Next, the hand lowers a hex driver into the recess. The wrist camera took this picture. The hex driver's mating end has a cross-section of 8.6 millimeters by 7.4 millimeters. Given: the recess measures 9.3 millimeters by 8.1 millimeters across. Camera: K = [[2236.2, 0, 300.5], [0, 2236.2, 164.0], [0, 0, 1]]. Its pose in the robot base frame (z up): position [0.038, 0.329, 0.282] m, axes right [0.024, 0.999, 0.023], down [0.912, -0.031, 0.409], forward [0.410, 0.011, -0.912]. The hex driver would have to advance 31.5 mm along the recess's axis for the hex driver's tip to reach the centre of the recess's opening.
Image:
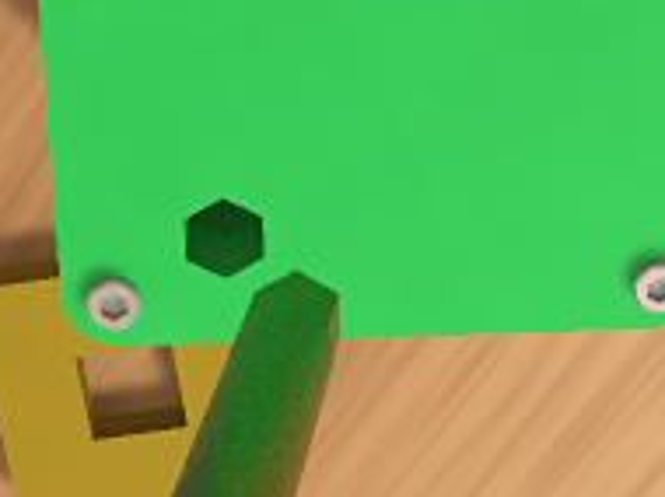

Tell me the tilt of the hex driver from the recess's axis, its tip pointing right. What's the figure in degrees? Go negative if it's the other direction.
8
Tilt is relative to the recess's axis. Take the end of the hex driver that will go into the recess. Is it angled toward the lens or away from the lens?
Away from the lens
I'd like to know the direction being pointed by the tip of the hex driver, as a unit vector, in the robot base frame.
[0.13, 0.14, -0.98]
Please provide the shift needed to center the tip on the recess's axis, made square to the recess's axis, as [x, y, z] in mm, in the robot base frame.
[7.8, -7.1, 0.0]
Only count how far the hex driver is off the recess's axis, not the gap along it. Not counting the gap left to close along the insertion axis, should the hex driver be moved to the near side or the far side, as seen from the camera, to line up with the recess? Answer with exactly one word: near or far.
far
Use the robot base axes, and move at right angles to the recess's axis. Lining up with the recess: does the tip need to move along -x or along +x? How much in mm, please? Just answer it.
7.8 mm +x
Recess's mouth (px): (224,238)
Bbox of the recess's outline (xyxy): [184, 200, 264, 276]
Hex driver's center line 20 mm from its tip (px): (267,401)
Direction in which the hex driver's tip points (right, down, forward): [0.12, -0.29, 0.95]
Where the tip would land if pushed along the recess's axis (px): (291,167)
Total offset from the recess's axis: 10.5 mm
